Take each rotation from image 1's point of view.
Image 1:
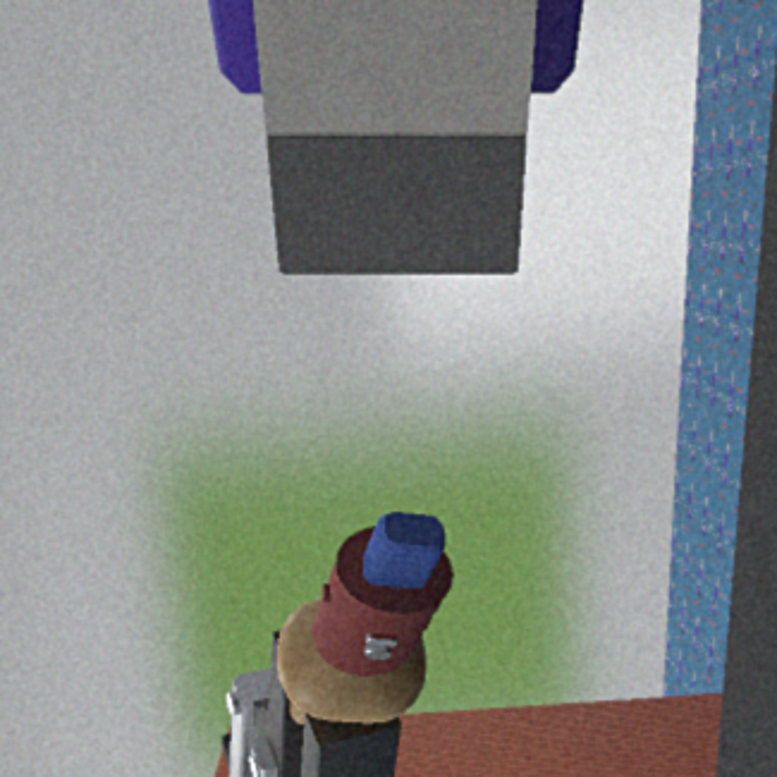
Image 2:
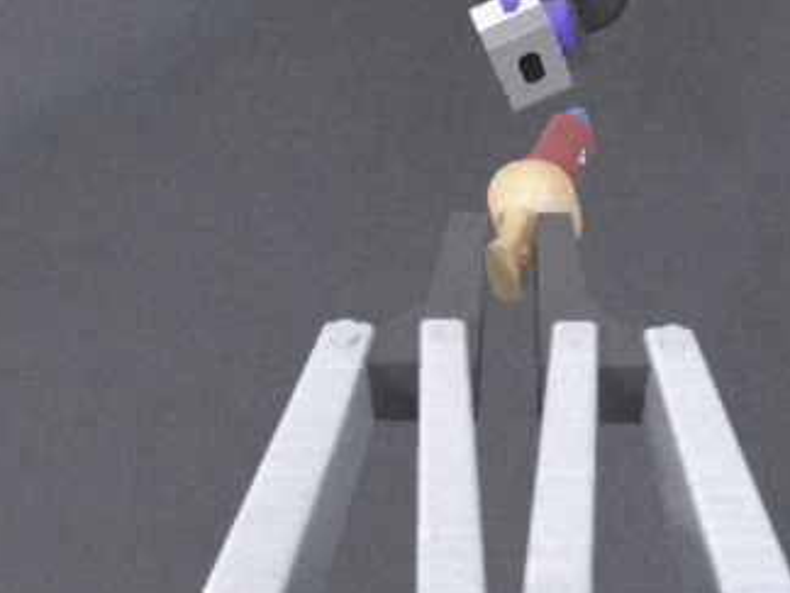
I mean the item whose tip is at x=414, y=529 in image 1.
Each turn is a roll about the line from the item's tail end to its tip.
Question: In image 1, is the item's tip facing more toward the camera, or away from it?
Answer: toward

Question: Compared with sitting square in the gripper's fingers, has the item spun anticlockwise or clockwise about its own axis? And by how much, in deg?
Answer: 17.0° clockwise

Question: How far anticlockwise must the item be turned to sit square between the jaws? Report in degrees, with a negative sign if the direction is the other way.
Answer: 17.0
